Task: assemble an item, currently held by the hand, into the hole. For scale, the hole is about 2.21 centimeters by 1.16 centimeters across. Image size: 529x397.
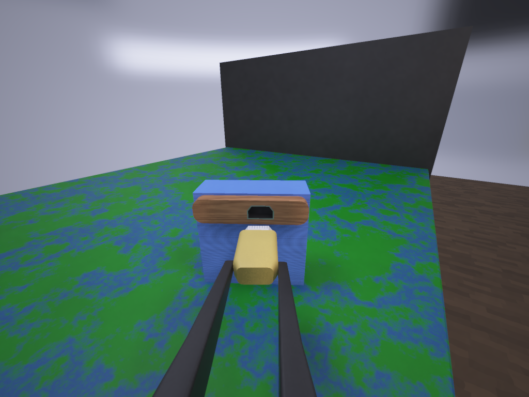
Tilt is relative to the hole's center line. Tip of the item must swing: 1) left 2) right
2
